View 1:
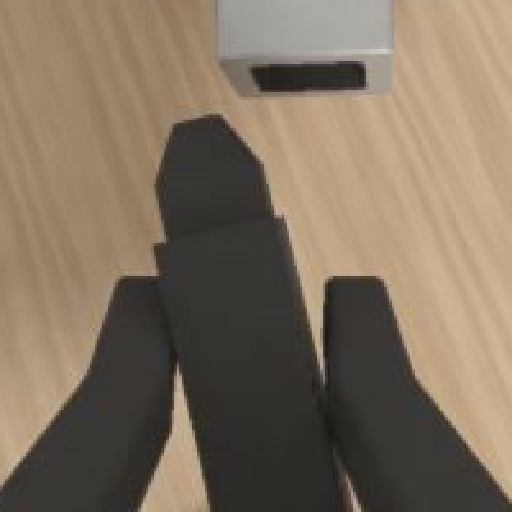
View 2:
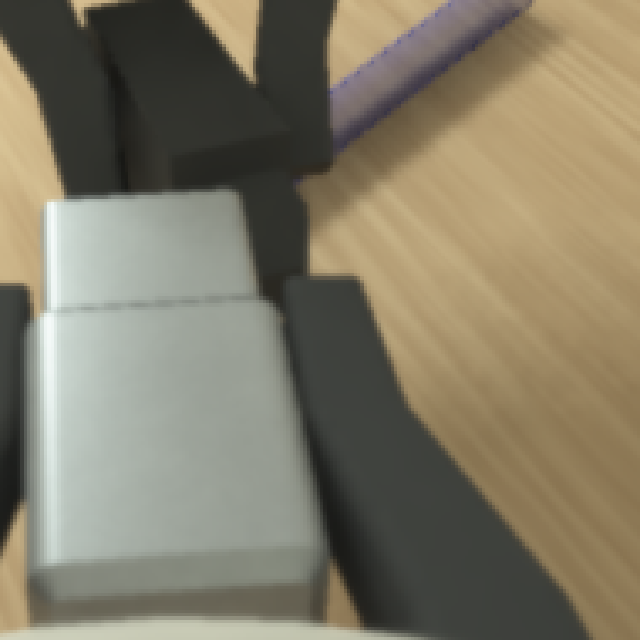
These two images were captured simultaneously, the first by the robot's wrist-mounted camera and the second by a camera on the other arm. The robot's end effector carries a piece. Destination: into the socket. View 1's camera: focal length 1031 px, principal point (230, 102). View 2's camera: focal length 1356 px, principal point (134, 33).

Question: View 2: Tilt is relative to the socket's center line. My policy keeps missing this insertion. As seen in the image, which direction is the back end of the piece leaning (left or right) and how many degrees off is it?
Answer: Left, 13 degrees

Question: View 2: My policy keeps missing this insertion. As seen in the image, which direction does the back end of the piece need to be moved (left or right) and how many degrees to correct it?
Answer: Right, 13 degrees

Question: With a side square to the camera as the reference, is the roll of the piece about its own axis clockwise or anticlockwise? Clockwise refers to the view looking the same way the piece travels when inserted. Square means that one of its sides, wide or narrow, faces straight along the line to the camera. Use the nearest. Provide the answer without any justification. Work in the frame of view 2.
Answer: anticlockwise

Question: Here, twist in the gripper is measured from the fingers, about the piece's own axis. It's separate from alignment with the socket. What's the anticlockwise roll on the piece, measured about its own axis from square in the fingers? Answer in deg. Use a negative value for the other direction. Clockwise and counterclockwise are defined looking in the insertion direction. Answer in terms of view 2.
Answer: 5

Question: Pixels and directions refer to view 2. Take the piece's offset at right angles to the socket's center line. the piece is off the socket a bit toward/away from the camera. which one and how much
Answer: away, 10 mm

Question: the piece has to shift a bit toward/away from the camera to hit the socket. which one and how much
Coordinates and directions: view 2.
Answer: toward, 10 mm

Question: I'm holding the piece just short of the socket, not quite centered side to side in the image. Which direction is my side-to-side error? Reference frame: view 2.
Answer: Rightward.

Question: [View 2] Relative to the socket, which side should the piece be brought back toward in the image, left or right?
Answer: Left

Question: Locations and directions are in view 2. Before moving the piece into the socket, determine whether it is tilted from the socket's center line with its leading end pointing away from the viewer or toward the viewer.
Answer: toward

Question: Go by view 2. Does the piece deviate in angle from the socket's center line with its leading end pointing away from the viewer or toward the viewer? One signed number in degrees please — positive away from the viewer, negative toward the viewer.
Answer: -6
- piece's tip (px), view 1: (198, 120)
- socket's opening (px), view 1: (309, 77)
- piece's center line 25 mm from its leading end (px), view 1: (240, 306)
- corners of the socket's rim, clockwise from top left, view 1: (246, 65), (364, 61), (367, 89), (260, 92)
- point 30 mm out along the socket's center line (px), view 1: (313, 326)
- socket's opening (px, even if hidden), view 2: (142, 266)
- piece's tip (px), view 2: (278, 295)
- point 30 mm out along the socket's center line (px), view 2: (126, 101)
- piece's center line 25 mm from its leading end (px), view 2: (209, 182)
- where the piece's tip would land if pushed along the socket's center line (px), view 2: (282, 315)
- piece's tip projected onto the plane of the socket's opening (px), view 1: (198, 98)
